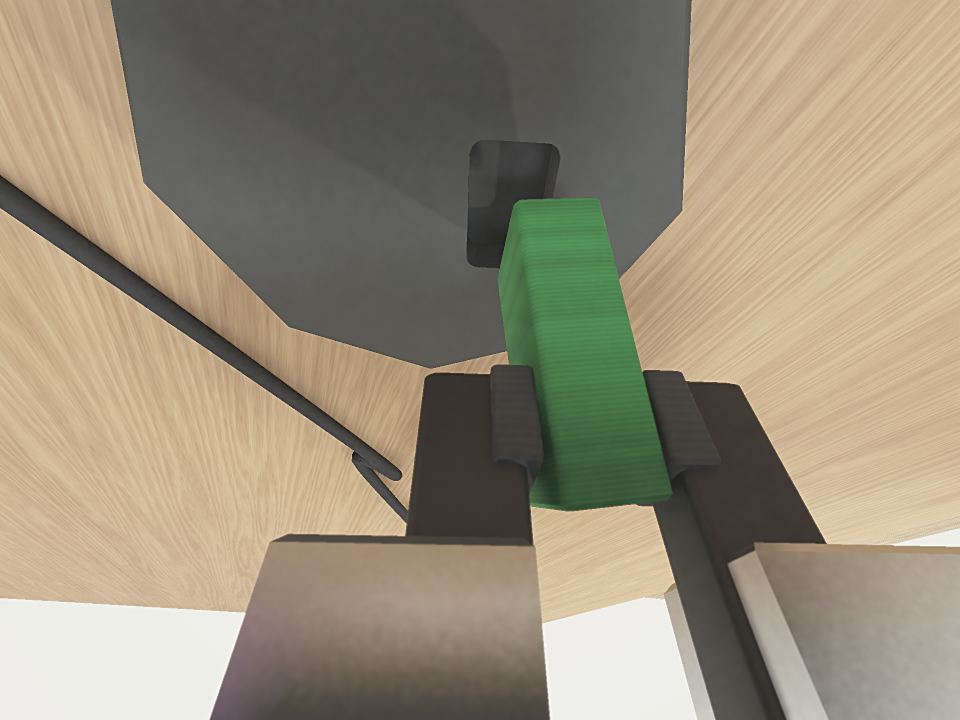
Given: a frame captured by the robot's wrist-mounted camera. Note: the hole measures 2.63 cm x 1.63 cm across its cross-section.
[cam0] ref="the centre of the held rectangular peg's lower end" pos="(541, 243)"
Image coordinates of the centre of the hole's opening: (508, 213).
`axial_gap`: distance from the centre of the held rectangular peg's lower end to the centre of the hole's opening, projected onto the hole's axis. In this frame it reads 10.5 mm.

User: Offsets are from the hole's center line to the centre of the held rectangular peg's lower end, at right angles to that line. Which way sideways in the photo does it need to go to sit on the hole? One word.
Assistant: left
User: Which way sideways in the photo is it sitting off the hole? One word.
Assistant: right
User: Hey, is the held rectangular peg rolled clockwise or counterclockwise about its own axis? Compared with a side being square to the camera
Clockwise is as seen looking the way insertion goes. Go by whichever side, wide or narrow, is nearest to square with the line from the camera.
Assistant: clockwise
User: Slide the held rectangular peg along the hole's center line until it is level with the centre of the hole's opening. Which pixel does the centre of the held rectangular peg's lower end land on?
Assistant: (535, 213)
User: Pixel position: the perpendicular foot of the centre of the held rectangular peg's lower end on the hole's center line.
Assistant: (511, 242)
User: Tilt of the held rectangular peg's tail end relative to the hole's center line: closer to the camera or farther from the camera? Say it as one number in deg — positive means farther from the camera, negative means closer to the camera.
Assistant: 23
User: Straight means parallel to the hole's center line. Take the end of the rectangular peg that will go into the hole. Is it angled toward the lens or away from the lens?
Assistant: Toward the lens
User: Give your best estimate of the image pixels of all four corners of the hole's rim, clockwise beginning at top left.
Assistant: (469, 138), (563, 144), (538, 270), (465, 266)
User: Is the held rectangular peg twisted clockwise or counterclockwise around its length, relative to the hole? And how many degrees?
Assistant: 0°
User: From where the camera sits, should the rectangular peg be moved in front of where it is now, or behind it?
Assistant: in front
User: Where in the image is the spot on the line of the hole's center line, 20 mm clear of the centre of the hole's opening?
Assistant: (514, 274)
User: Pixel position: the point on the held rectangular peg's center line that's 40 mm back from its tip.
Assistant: (582, 471)
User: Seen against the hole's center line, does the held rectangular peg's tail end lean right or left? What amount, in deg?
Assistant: right, 1°
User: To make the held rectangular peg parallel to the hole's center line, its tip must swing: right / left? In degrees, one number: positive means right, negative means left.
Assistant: 1
